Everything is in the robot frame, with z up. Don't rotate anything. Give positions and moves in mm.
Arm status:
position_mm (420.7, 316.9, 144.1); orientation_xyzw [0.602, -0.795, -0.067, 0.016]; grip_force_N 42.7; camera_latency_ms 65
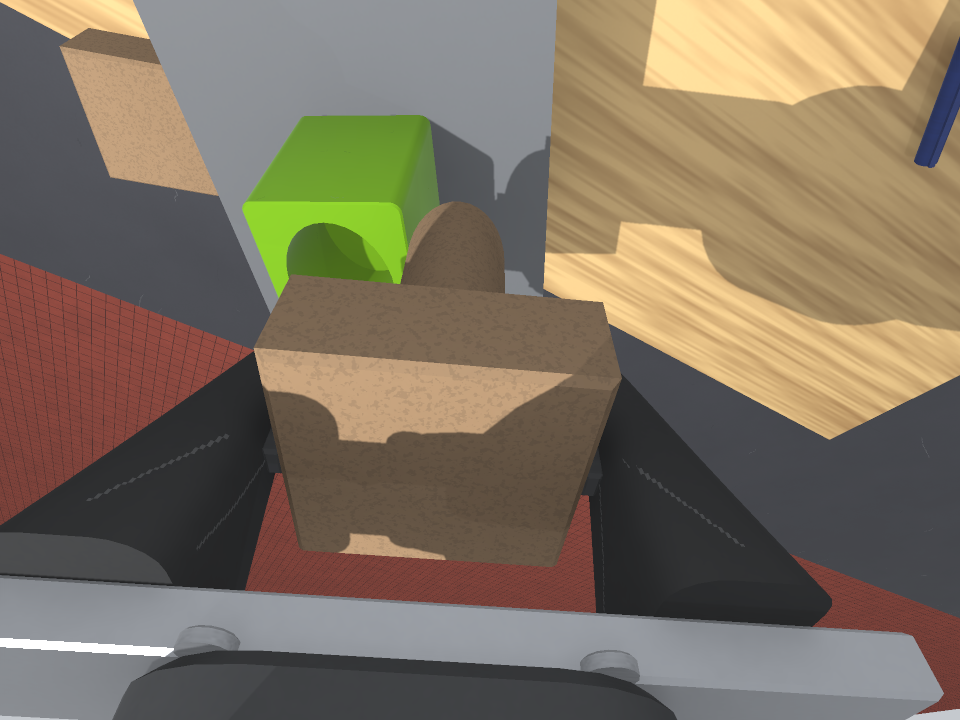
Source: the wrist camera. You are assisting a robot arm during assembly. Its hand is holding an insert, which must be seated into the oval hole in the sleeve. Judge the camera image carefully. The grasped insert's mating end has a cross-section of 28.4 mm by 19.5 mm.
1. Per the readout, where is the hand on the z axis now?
144.1 mm

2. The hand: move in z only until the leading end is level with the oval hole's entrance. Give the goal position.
(420.7, 316.9, 140.5)

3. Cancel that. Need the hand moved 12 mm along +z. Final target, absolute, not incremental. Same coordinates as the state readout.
(420.7, 316.9, 156.1)
